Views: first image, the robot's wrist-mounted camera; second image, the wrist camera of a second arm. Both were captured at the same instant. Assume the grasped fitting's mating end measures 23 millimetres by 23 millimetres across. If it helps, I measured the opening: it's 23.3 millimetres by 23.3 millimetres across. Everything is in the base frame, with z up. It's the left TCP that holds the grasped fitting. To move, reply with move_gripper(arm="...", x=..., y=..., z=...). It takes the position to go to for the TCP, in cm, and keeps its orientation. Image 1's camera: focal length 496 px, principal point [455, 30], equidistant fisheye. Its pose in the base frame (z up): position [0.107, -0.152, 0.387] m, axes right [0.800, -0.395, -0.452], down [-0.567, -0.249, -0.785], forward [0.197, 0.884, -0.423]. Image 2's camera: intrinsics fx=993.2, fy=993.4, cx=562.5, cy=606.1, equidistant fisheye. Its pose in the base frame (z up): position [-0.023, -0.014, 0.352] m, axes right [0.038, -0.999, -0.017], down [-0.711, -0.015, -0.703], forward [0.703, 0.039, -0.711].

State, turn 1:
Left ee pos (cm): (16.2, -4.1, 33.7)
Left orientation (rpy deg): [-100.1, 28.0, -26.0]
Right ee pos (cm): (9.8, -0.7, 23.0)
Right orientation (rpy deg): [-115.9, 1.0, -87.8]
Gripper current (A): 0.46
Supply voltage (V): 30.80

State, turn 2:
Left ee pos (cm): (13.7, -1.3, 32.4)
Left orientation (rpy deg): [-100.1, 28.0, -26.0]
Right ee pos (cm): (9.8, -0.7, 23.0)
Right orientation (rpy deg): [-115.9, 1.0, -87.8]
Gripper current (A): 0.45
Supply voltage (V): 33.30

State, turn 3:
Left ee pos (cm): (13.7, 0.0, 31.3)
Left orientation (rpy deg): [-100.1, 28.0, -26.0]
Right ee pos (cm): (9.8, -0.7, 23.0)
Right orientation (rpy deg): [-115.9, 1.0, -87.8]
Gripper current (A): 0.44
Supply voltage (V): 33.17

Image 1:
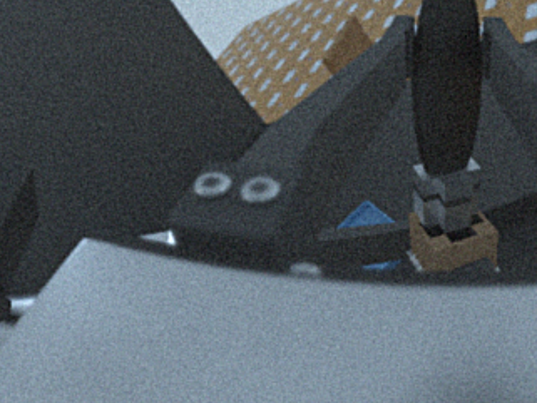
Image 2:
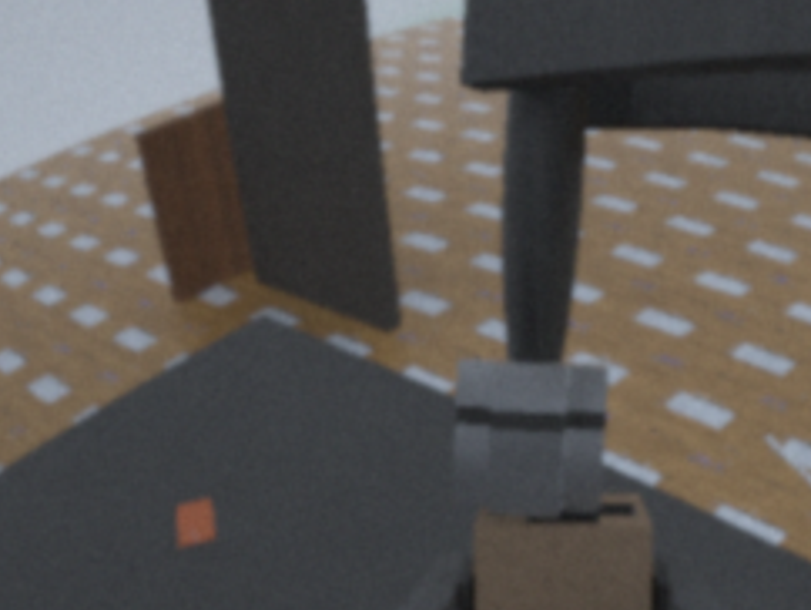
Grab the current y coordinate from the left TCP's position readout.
0.0 cm
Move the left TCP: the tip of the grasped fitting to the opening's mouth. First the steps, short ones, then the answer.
Now at (13.7, 0.0, 31.3)
Move by (0.0, -0.5, -0.1)
x: 13.7 + 0.0 = 13.7
y: 0.0 - 0.5 = -0.5
z: 31.3 - 0.1 = 31.2
=> move_gripper(arm="left", x=13.7, y=-0.5, z=31.2)
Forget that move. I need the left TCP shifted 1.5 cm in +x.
move_gripper(arm="left", x=15.2, y=0.0, z=31.3)
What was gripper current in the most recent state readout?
0.44 A
